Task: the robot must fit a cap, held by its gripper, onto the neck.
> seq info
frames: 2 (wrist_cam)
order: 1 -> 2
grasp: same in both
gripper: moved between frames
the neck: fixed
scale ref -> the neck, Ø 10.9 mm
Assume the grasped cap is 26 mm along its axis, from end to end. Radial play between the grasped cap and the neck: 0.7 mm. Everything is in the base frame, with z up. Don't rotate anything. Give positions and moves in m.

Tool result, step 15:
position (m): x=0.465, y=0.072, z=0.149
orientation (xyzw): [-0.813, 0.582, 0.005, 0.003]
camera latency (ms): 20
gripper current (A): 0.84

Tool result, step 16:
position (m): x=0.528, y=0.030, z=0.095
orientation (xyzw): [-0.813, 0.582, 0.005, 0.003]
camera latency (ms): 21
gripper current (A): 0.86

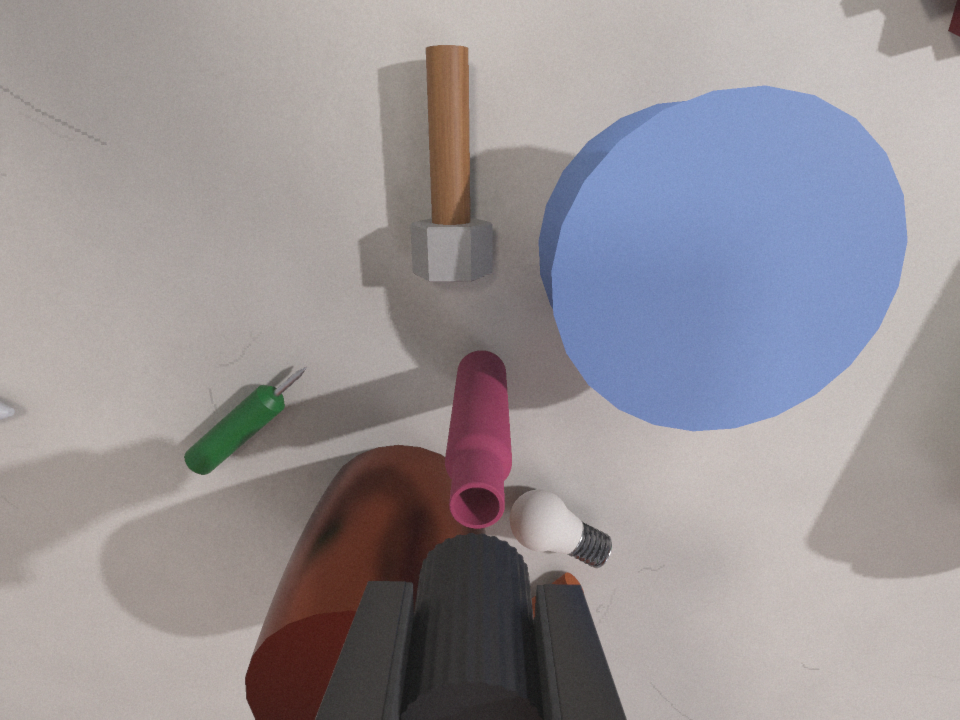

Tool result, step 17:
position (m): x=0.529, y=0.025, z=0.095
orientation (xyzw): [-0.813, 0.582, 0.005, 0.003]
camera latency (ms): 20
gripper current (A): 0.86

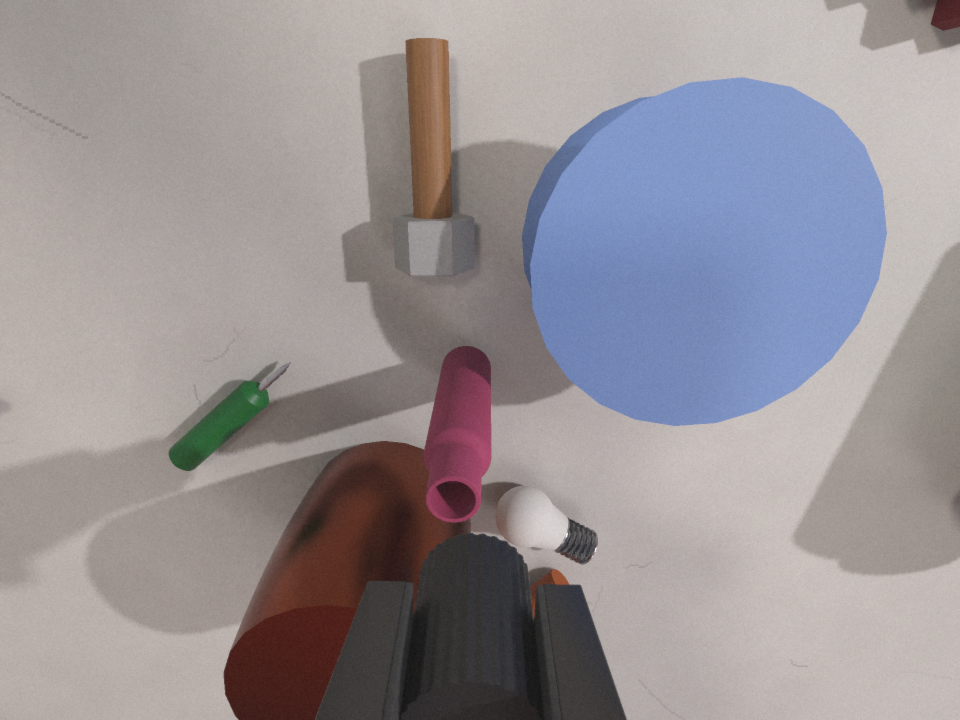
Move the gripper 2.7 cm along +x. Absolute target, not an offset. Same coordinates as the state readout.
x=0.556, y=0.025, z=0.095
